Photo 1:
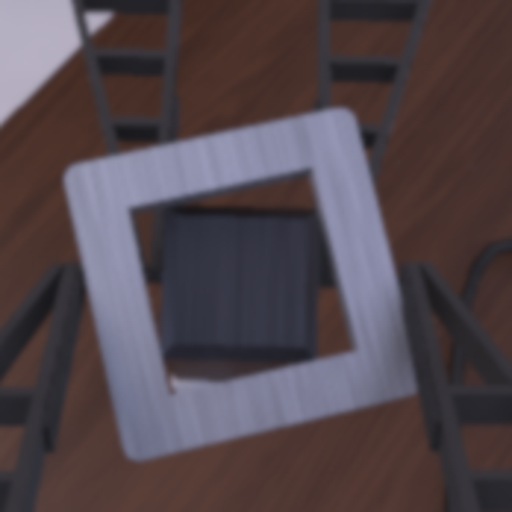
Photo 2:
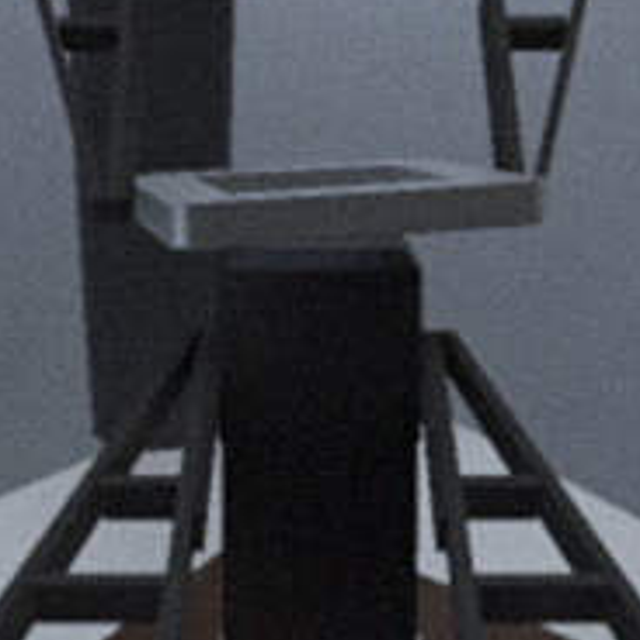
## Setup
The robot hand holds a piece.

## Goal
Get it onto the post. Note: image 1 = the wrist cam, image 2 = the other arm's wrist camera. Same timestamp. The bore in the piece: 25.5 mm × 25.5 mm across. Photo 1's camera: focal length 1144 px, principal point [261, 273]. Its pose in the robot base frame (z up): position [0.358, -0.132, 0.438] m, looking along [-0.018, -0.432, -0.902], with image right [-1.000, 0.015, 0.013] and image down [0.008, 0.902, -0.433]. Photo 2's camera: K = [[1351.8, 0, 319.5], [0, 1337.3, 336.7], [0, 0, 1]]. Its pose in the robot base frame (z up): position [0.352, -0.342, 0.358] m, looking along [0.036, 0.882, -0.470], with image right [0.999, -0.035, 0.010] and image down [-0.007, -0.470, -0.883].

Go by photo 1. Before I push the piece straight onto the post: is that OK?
Not yet. Tilt the piece's rear end 2 deg to the left, pivoting on its leading end. Turn it 15 deg clockwise, as seen from its rear end. Then push it straight on.
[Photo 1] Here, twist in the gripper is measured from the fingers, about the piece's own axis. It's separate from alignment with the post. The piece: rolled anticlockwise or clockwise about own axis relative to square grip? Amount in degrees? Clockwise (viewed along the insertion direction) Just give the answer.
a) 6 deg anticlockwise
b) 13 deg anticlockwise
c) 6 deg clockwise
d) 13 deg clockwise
b
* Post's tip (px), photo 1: [240, 280]
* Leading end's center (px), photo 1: [241, 284]
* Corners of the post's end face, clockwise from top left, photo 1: [178, 215], [306, 219], [304, 347], [173, 343]
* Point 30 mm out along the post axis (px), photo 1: [240, 239]
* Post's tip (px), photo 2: [319, 237]
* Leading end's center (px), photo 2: [319, 218]
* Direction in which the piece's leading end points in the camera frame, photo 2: [0.04, 0.98, 0.20]
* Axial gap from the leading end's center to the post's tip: 2 mm
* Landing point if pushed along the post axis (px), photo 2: [319, 236]
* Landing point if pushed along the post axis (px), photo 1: [241, 286]
